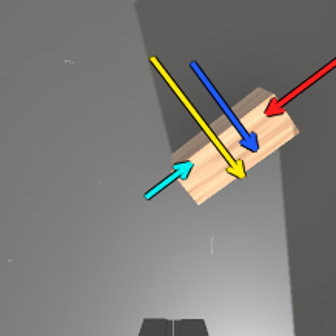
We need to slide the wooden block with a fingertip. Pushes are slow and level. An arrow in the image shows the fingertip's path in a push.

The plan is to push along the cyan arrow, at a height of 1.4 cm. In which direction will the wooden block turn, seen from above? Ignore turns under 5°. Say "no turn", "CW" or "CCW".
no turn
